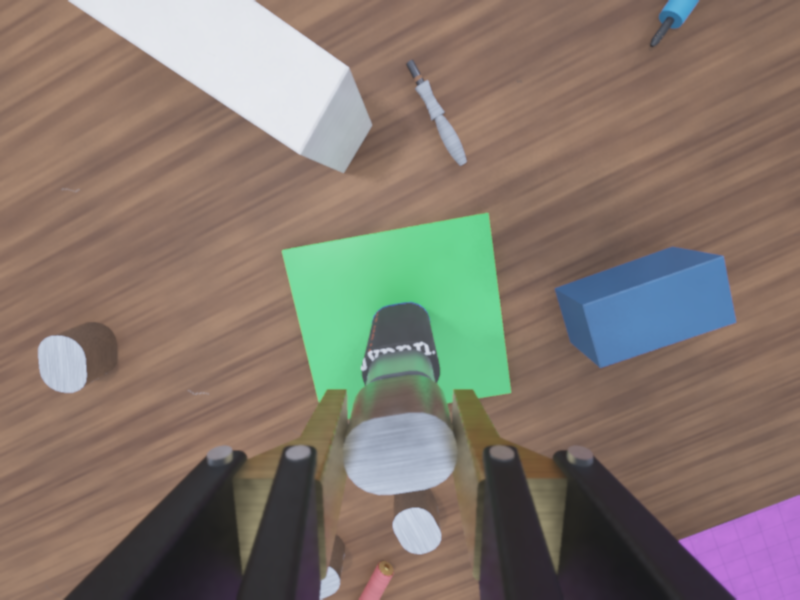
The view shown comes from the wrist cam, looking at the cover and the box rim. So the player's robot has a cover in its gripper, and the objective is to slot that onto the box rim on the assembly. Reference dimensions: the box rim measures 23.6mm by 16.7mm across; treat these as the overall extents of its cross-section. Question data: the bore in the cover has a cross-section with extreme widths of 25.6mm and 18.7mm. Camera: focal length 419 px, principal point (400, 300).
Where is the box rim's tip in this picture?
(400, 396)

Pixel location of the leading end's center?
(399, 409)

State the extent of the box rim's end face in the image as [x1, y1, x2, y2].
[364, 370, 436, 420]

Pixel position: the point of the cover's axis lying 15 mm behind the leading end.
(399, 437)

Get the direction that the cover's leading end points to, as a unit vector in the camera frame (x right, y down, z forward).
[0.00, -0.24, 0.97]

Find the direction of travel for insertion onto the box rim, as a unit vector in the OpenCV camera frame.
[0.00, -0.24, 0.97]

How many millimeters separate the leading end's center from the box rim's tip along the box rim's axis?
9.1 mm

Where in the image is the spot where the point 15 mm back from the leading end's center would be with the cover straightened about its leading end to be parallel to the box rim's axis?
(399, 437)

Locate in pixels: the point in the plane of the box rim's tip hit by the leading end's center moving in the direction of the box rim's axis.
(400, 396)

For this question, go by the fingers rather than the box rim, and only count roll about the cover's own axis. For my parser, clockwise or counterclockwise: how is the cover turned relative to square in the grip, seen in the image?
counterclockwise

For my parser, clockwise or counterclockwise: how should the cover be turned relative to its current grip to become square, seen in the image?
clockwise

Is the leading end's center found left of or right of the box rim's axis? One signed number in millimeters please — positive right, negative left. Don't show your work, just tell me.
-0.2

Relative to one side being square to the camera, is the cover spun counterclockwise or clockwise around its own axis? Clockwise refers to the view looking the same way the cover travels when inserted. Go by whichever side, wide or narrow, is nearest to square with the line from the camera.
counterclockwise

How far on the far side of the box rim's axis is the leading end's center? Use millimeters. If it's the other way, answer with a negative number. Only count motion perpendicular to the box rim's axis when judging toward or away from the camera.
+0.1
